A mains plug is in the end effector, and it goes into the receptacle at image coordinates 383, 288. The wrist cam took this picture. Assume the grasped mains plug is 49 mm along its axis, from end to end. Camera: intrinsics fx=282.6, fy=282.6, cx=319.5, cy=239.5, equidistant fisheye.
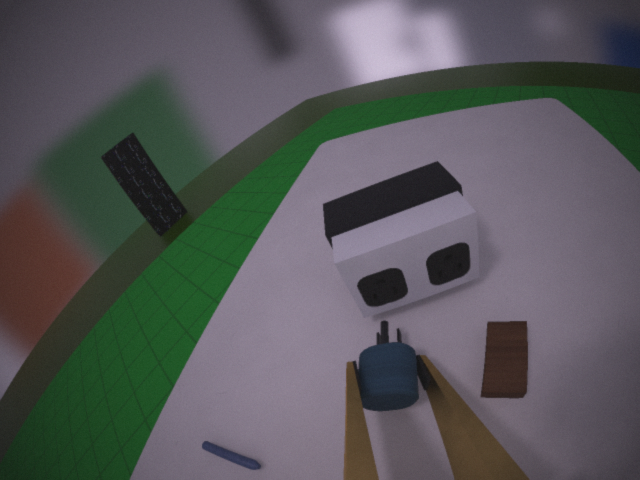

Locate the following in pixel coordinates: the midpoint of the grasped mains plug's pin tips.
x=386, y=328
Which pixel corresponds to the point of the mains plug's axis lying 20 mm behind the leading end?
x=387, y=355
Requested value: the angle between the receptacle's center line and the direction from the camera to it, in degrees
49
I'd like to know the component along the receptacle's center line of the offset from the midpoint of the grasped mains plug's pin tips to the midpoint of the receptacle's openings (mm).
15
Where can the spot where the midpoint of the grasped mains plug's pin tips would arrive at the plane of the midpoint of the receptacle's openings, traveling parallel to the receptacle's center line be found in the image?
x=382, y=309
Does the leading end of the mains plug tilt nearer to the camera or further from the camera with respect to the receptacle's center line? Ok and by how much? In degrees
5 degrees further
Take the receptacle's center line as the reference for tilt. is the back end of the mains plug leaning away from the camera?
no
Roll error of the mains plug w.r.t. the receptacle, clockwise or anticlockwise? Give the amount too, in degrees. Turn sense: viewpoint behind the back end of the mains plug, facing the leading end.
1 degree anticlockwise
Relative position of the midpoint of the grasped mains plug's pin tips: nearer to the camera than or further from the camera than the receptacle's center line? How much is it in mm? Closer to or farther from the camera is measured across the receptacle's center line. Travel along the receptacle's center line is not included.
19 mm further
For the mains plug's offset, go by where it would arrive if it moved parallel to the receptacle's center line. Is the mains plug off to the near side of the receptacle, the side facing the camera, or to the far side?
far
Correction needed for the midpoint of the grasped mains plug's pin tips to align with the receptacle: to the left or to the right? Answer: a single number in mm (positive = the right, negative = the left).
4
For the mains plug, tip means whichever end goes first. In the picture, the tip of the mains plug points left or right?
right
